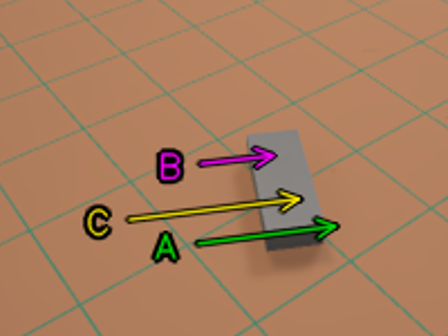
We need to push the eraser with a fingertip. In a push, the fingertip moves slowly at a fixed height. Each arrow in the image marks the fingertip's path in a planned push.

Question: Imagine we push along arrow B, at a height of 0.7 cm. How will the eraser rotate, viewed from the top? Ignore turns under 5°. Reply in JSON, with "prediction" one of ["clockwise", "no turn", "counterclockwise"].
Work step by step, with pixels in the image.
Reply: The push goes from (200, 163) to (273, 155).
In the image, it goes mostly right.
The center of mass is at (282, 186).
The push's line passes above the center of mass.
Pushing right, above the center of mass, turns it clockwise.
Answer: {"prediction": "clockwise"}
